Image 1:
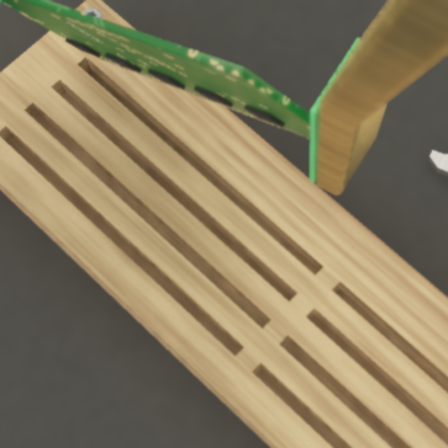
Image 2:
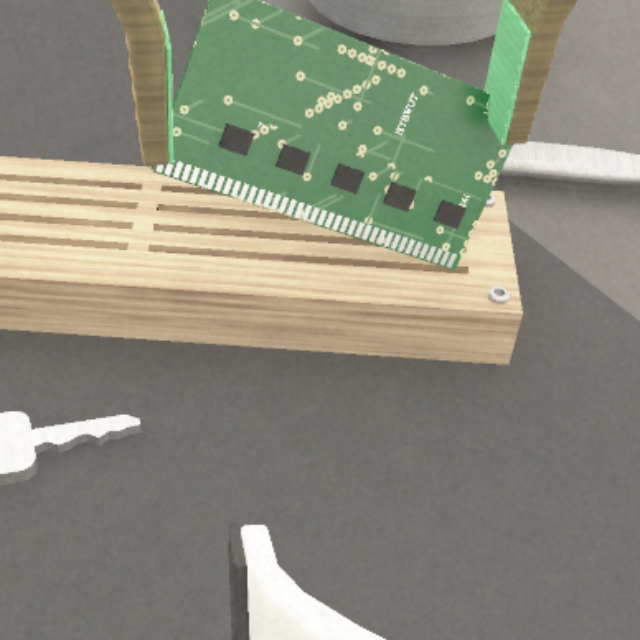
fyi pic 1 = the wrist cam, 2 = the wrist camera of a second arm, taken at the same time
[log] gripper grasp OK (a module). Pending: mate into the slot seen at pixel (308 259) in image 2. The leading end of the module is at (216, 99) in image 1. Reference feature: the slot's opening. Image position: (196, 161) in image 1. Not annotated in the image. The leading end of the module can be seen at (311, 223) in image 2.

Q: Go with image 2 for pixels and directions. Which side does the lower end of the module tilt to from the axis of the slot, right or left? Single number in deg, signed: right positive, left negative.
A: -17.0
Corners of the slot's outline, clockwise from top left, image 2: (151, 244), (466, 266), (467, 274), (149, 251)
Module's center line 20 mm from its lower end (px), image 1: (158, 63)
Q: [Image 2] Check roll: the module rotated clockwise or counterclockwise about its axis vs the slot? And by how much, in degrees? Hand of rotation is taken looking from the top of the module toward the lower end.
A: 13.1 degrees counterclockwise
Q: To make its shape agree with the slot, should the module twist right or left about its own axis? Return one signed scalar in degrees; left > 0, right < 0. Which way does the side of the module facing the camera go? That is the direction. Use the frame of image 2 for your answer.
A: 13.1
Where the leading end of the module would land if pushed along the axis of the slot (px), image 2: (306, 282)
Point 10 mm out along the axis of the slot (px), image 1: (190, 142)
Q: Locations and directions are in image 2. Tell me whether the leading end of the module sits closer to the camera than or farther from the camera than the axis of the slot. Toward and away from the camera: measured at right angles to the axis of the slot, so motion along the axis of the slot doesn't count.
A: Closer
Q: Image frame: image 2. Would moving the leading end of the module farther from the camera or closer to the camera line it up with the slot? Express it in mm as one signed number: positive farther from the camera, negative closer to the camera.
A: 9
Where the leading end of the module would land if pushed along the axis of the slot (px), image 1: (223, 137)
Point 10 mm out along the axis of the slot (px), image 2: (311, 227)
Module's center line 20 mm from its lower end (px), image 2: (344, 141)
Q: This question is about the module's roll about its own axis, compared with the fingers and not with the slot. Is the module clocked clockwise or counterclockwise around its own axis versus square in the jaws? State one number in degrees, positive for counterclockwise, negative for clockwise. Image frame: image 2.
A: 4.1
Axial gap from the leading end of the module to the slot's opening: 18 mm
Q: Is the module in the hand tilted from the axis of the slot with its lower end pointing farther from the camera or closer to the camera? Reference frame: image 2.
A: Closer
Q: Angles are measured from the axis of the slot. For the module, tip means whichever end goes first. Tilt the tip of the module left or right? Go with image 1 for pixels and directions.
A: Left
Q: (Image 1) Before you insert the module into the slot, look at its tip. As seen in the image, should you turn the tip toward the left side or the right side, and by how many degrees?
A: The left side, 30.0 degrees
